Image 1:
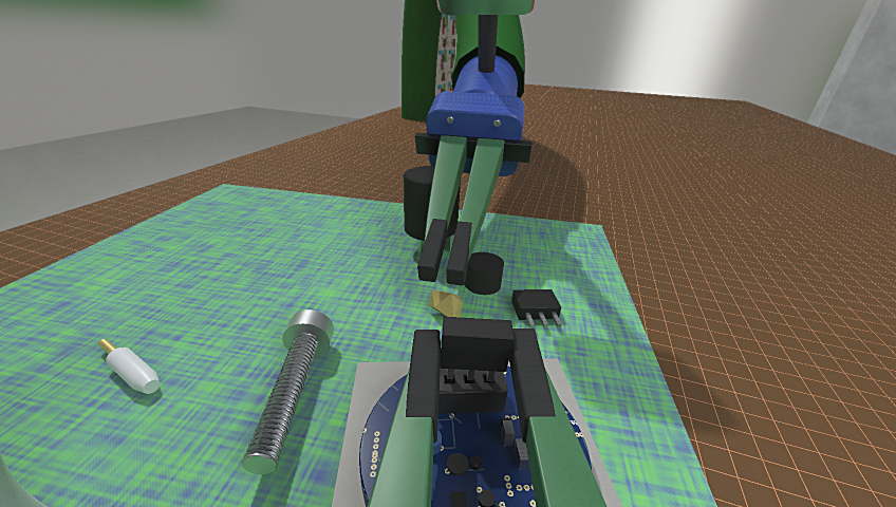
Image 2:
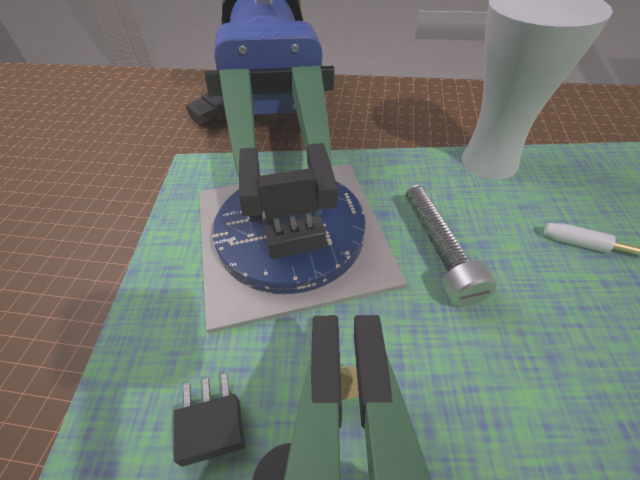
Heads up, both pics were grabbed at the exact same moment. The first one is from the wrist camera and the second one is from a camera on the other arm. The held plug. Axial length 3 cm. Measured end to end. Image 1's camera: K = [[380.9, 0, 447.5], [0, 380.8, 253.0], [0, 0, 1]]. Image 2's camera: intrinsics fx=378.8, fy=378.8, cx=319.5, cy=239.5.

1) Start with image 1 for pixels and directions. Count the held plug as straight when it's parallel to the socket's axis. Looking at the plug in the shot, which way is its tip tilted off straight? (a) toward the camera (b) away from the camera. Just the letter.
b
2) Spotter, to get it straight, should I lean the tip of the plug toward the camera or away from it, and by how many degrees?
Toward the camera, 7.8°
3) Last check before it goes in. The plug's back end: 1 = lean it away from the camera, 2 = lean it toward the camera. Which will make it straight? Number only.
1
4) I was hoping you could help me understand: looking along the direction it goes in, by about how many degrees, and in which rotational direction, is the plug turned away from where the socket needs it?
4.8° clockwise
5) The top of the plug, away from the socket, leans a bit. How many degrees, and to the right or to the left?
2.1° to the right
